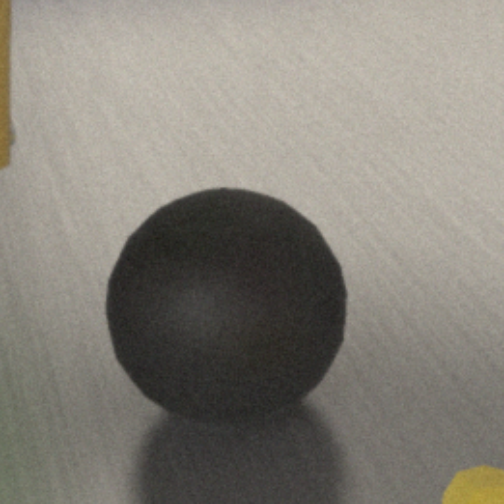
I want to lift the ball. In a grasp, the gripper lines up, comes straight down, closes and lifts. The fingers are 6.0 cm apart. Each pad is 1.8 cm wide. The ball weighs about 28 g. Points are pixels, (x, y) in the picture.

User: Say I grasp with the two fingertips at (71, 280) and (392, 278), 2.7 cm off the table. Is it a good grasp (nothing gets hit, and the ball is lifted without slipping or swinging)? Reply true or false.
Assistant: true
